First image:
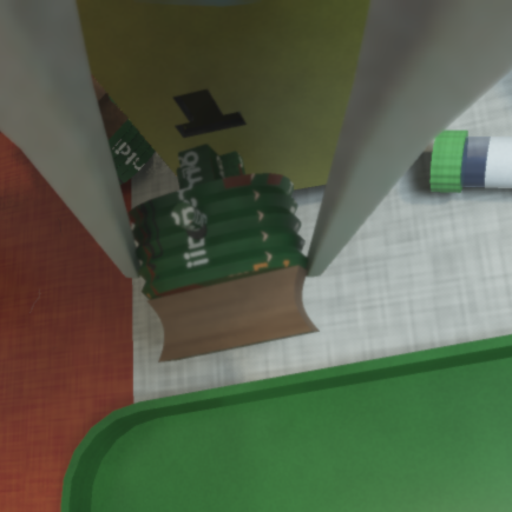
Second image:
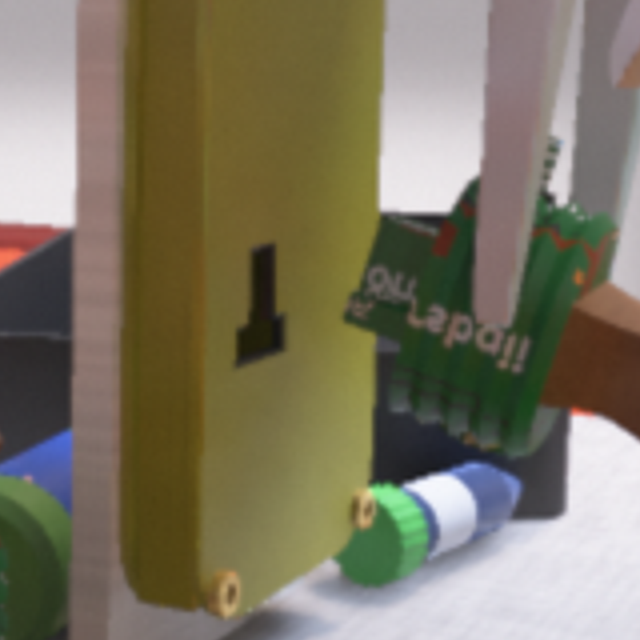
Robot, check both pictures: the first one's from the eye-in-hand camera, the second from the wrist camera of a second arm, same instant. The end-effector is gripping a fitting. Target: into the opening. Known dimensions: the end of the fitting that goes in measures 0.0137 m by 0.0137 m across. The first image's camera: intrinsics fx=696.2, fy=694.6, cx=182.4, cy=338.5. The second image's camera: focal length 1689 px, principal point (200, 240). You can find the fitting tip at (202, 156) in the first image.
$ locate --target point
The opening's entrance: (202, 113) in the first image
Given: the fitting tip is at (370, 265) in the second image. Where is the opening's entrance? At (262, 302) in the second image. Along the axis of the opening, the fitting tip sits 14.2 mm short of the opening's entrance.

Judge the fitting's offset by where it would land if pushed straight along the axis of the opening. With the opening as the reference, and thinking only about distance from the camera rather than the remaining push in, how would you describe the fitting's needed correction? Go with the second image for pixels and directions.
Closer to the camera
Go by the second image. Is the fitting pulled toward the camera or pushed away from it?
pushed
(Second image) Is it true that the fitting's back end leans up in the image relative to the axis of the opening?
No
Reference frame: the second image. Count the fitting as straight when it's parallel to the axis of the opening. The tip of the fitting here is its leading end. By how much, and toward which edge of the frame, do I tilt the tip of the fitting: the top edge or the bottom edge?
15° toward the bottom edge
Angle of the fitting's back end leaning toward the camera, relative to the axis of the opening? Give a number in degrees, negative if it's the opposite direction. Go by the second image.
-9
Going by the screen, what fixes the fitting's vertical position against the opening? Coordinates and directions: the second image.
Bring it lower
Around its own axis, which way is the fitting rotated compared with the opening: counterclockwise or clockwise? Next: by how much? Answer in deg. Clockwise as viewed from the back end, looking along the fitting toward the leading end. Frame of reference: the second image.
Clockwise, 3°
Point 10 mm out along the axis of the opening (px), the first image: (202, 153)
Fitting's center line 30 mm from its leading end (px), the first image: (230, 299)
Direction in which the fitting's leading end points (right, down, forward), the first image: [-0.19, -0.98, 0.06]
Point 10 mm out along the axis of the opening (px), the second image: (332, 309)
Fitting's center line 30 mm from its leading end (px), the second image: (597, 347)
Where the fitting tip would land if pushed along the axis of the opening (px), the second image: (270, 256)
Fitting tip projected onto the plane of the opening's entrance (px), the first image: (202, 95)
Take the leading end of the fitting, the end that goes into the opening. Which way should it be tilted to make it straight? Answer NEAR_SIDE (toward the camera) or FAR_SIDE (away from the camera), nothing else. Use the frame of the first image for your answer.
FAR_SIDE
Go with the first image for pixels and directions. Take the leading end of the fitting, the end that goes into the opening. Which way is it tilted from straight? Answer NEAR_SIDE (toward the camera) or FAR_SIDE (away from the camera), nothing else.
NEAR_SIDE
